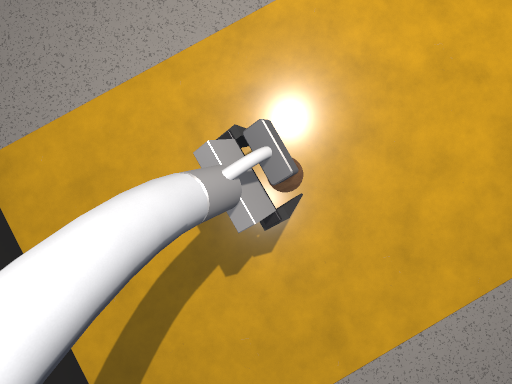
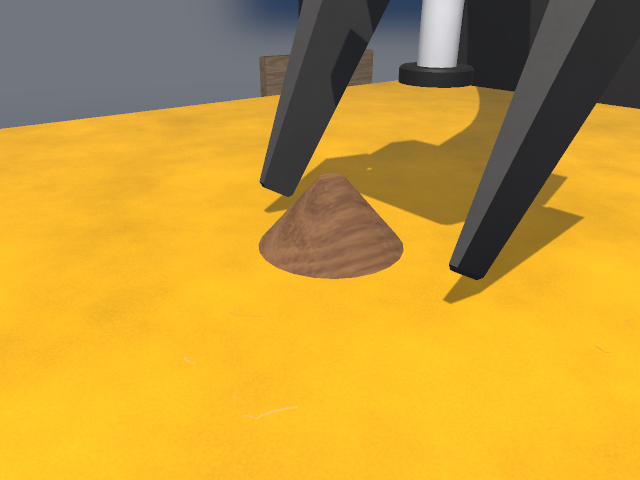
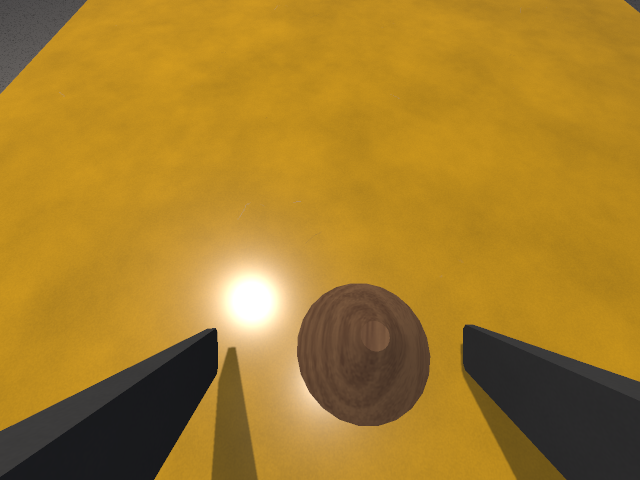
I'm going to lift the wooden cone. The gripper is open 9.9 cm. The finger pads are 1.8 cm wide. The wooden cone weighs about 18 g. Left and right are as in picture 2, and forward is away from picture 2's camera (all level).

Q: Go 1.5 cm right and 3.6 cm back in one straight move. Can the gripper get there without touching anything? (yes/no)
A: no
